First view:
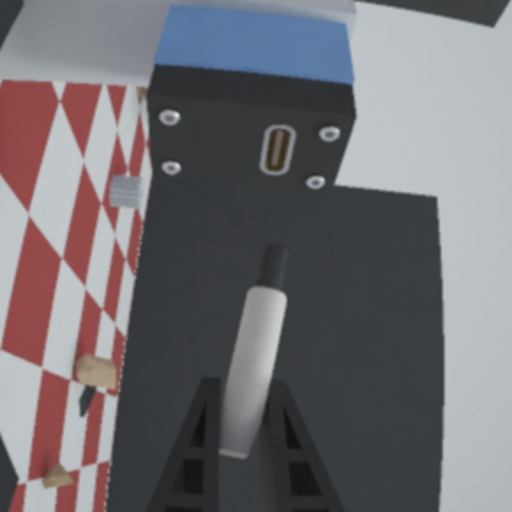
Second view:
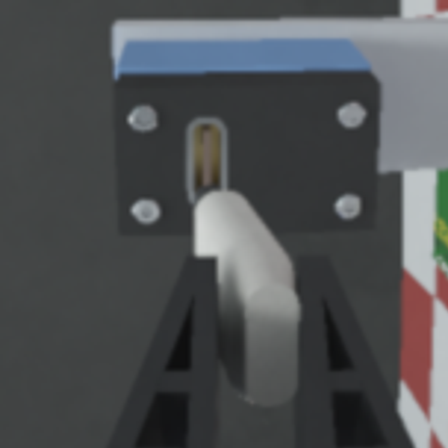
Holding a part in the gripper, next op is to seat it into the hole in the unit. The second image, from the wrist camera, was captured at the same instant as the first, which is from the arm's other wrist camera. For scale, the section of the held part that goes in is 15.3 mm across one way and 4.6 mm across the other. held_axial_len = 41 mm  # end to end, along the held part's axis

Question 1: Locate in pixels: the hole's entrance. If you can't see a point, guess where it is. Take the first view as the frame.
x=277, y=150
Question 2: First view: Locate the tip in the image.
x=273, y=259
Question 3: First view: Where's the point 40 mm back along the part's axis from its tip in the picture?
x=232, y=449
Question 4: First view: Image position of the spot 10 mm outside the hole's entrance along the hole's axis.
x=276, y=182
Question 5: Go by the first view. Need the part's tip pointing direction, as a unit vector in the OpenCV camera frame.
[0.22, -0.84, 0.49]
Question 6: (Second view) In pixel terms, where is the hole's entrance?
x=207, y=163
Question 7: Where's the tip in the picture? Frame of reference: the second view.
x=210, y=233
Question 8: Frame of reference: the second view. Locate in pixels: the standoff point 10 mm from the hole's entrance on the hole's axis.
x=208, y=183
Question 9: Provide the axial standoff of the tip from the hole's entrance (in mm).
31 mm
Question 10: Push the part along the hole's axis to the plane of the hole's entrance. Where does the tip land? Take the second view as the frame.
x=207, y=163
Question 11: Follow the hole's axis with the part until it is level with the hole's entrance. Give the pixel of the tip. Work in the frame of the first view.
x=277, y=151
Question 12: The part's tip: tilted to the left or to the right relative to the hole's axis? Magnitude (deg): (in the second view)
left, 8.1°
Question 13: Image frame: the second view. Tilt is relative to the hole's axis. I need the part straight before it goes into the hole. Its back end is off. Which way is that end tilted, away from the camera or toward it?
Toward the camera.
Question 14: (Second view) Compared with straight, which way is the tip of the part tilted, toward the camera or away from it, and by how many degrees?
Away from the camera, 6.3°
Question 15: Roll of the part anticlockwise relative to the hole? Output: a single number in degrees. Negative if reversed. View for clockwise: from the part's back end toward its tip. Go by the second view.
0.0
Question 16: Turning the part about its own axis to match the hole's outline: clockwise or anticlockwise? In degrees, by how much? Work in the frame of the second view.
0.0°
